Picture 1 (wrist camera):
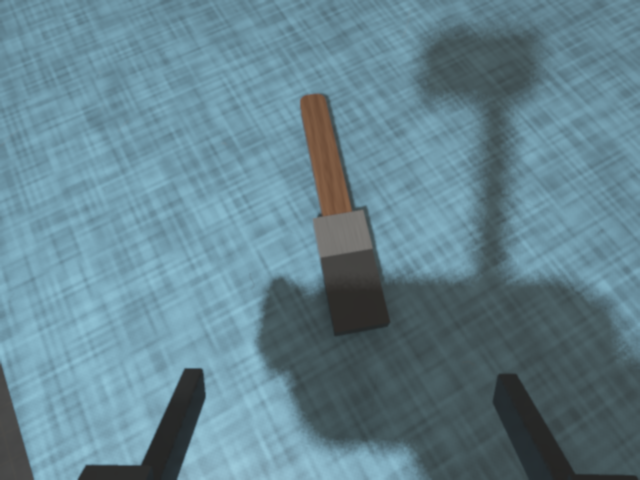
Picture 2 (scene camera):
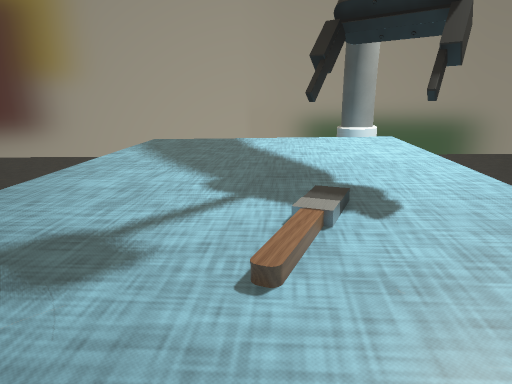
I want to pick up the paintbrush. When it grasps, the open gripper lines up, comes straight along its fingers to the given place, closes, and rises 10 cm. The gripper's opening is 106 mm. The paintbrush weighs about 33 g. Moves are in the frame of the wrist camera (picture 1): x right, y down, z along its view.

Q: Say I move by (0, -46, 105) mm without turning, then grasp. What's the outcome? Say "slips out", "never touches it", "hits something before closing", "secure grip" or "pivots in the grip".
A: secure grip

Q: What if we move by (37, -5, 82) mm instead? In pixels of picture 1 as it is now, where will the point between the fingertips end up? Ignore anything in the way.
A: (408, 327)

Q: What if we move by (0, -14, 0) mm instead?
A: (349, 347)
